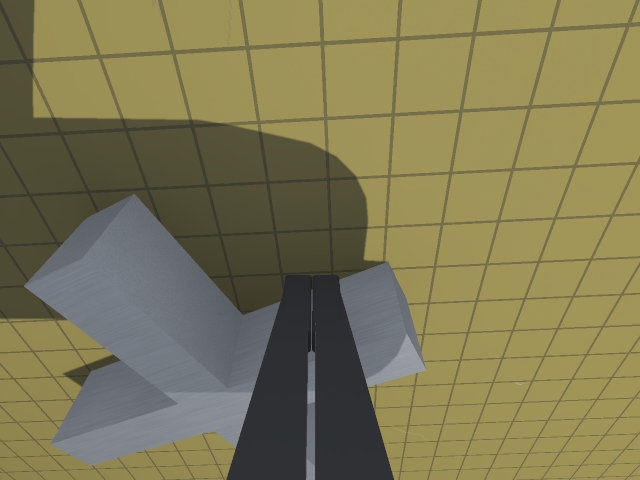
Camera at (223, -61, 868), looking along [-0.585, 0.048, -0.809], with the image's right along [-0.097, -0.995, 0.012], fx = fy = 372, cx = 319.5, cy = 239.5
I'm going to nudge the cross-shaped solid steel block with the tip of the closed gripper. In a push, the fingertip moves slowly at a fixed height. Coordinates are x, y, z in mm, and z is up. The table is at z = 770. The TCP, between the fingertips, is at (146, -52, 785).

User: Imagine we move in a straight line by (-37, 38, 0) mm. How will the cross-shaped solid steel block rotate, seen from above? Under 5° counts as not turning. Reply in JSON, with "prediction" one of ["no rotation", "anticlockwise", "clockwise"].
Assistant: {"prediction": "no rotation"}

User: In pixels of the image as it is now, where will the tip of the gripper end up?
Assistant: (220, 368)

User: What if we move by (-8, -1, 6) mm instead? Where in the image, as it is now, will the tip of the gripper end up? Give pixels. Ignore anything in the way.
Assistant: (316, 315)

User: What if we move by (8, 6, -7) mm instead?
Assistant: (290, 252)
